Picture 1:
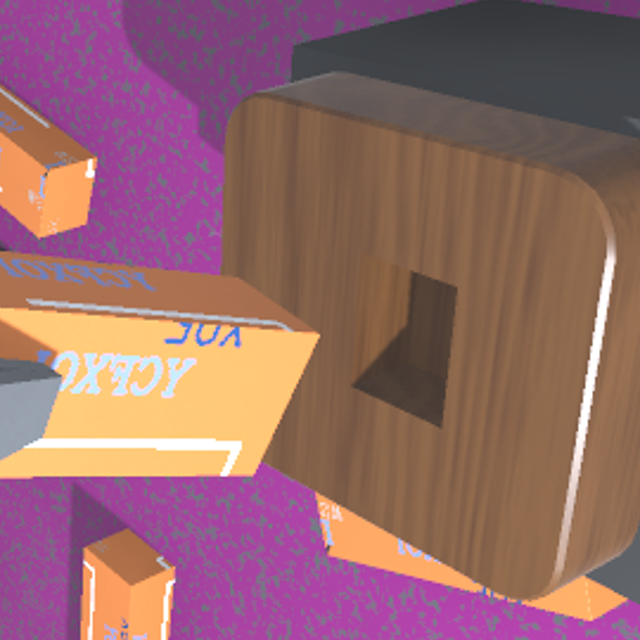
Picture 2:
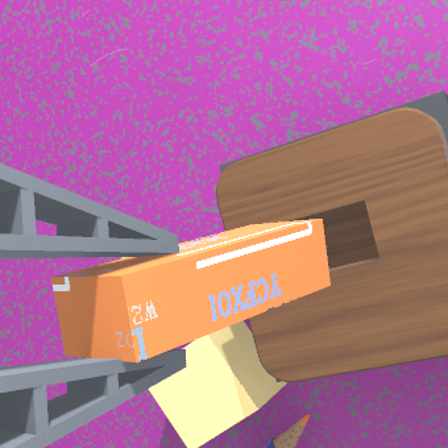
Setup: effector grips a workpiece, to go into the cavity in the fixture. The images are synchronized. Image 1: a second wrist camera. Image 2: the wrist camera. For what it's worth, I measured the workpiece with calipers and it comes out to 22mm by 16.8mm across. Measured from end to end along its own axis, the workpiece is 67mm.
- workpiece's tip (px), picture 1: (246, 375)
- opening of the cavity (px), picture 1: (401, 339)
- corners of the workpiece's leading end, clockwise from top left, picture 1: (238, 277), (320, 333), (254, 475), (179, 412)
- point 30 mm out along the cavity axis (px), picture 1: (253, 398)
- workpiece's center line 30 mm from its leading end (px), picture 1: (80, 366)
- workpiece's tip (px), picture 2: (289, 253)
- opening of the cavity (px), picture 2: (333, 239)
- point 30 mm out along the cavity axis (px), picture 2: (307, 249)
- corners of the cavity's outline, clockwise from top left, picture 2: (288, 221), (364, 199), (379, 259), (303, 277)
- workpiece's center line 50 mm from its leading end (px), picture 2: (153, 298)
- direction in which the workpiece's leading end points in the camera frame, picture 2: [0.71, -0.23, 0.67]
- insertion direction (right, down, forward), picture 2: [0.44, -0.16, 0.88]
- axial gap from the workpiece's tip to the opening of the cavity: 31.7 mm
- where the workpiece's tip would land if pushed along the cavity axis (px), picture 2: (318, 242)
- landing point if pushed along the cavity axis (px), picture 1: (404, 314)
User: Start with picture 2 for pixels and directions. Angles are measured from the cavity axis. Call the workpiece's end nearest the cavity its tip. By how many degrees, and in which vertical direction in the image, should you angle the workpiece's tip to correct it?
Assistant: 6° down
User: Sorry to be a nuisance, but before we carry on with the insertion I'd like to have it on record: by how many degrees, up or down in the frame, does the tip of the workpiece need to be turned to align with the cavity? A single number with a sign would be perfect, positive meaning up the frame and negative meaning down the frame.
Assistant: -6°
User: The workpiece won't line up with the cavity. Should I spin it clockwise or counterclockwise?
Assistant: Spin it 9° counterclockwise.
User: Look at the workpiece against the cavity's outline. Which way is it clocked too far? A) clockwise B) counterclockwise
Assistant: A
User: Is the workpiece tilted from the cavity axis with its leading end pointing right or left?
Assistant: right
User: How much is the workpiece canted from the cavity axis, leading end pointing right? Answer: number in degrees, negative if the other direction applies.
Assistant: 19
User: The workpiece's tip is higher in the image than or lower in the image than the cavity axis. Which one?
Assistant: lower
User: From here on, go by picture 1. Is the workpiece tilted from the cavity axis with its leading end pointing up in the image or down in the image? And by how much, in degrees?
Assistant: down, 16°
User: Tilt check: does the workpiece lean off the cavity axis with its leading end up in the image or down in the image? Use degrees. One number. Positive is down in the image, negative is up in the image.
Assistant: 16
